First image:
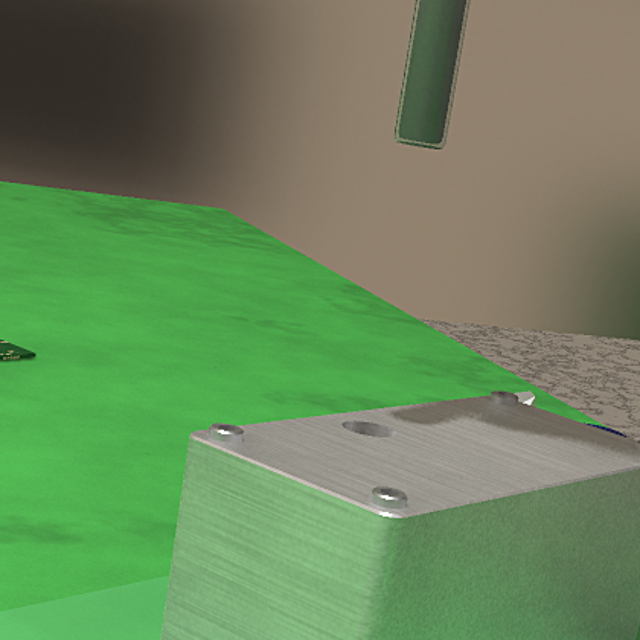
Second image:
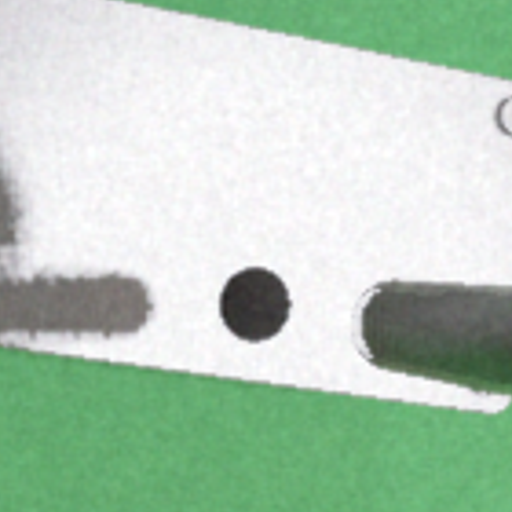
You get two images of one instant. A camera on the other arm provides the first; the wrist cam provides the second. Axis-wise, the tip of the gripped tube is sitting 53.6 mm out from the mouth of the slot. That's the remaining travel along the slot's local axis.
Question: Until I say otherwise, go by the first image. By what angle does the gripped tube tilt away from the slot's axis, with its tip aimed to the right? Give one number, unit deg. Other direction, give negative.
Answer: 0.7
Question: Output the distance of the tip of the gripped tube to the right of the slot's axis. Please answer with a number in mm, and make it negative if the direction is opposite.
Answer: -0.2
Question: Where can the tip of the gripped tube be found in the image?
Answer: [418, 145]
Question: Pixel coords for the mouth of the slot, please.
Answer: [368, 428]
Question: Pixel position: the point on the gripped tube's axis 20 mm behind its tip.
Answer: [437, 31]
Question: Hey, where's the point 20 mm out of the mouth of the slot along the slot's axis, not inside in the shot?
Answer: [387, 326]
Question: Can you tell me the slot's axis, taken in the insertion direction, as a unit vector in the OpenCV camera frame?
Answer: [-0.17, 0.94, 0.31]
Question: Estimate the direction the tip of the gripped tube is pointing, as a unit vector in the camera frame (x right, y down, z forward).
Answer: [-0.16, 0.94, 0.30]
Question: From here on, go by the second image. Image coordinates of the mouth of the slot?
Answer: [255, 304]
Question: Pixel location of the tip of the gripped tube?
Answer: [390, 324]
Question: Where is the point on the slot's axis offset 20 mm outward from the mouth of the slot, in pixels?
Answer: [301, 308]
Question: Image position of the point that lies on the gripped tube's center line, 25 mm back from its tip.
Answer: [493, 338]
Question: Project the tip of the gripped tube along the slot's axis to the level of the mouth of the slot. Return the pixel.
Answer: [245, 311]
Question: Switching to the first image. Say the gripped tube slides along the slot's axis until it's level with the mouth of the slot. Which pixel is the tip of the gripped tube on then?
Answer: [368, 426]
